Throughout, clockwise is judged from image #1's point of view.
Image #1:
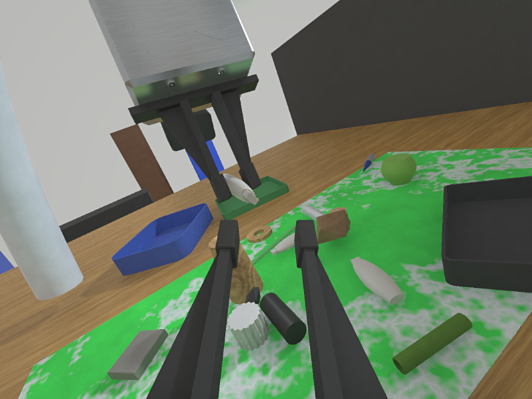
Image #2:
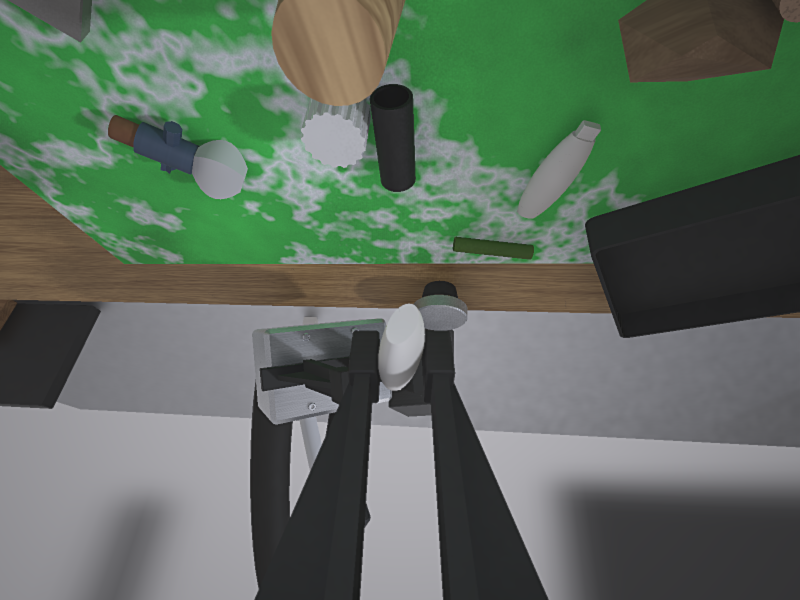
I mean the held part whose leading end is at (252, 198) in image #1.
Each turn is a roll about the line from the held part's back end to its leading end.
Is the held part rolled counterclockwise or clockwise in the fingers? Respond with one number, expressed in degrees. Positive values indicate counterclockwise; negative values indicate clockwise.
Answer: 28

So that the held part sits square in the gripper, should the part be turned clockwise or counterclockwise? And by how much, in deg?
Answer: 28° clockwise
